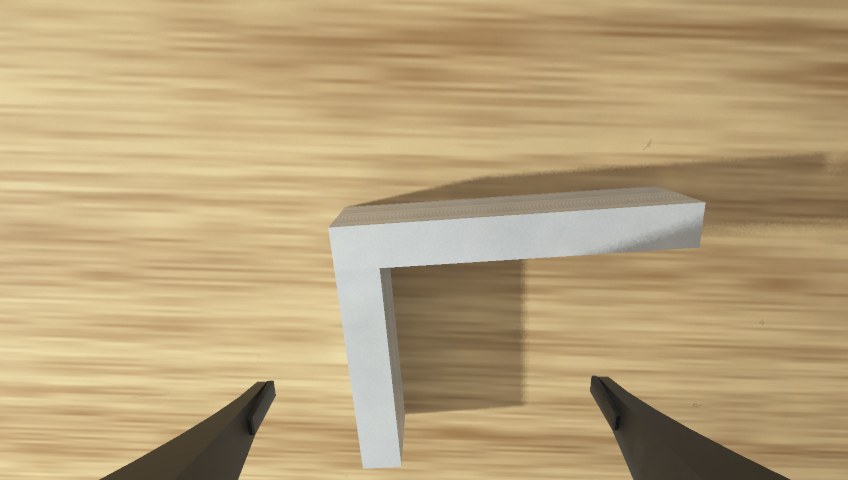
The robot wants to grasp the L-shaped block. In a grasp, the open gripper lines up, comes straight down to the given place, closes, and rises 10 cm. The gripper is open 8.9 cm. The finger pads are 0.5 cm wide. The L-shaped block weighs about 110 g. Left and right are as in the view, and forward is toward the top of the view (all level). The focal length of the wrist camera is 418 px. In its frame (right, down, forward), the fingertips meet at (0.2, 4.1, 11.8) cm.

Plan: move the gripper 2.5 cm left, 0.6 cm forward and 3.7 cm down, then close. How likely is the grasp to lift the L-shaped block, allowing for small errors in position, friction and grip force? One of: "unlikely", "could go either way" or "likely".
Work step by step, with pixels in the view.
Open fingertips: (239, 309) and (483, 305)
Their height above the table: 3.7 cm
Way in: clear.
Between the pads: nothing. They close 0.5 cm short of it.
Answer: unlikely

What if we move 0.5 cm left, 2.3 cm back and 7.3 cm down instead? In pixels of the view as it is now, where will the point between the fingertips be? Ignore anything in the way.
(418, 329)

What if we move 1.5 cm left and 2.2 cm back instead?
(380, 446)

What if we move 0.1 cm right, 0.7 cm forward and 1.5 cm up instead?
(435, 398)

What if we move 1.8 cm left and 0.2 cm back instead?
(367, 390)
